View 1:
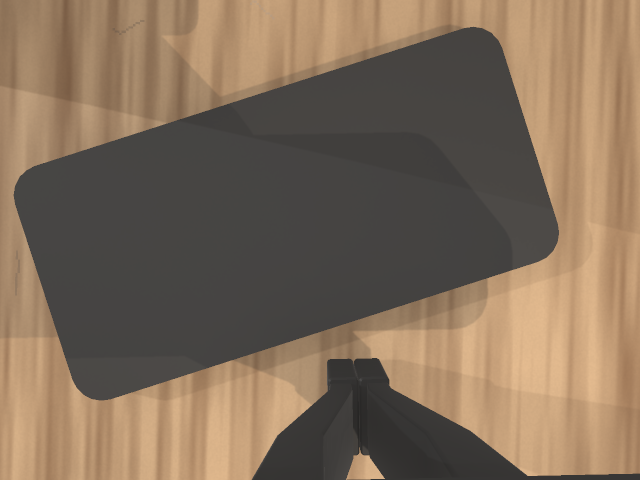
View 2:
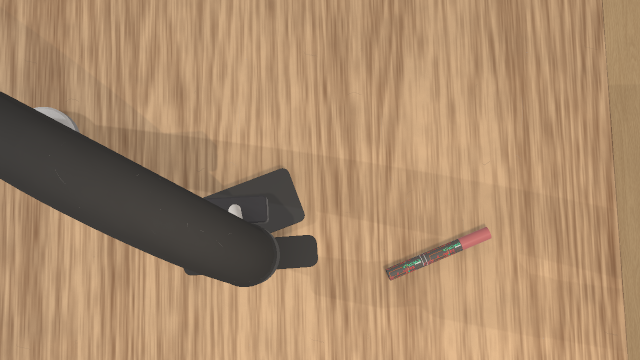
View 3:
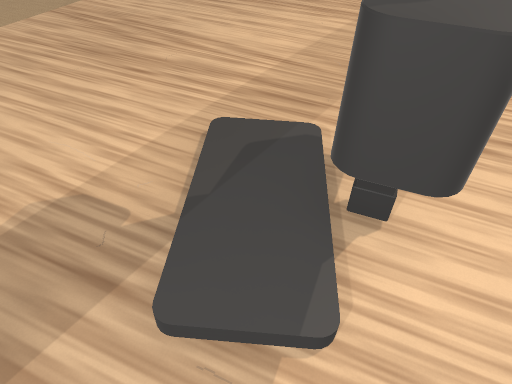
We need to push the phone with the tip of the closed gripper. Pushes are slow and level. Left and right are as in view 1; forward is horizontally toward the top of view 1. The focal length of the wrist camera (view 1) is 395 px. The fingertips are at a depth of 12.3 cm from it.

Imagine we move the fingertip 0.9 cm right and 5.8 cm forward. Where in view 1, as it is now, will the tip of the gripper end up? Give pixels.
[382, 206]

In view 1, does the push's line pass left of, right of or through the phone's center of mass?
Right of it

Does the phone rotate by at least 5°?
Yes

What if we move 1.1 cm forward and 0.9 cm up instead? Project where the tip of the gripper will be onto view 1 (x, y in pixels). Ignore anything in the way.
[356, 365]
